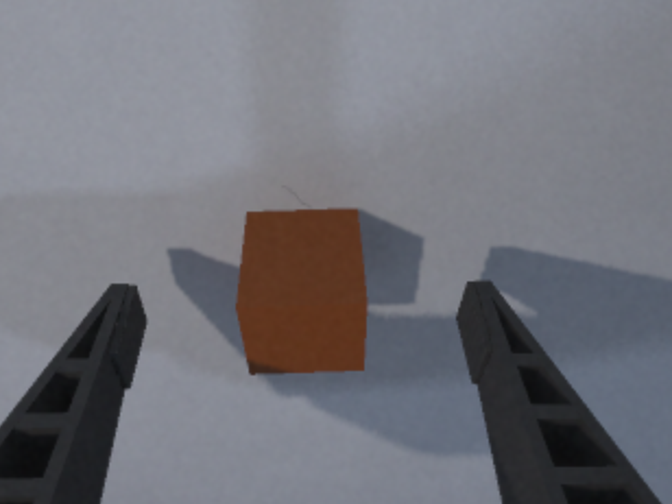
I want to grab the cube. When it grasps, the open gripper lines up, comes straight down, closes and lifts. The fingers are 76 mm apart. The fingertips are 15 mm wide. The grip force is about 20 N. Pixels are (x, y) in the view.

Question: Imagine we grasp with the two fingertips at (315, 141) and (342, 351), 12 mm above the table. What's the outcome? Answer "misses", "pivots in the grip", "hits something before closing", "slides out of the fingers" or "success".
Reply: success
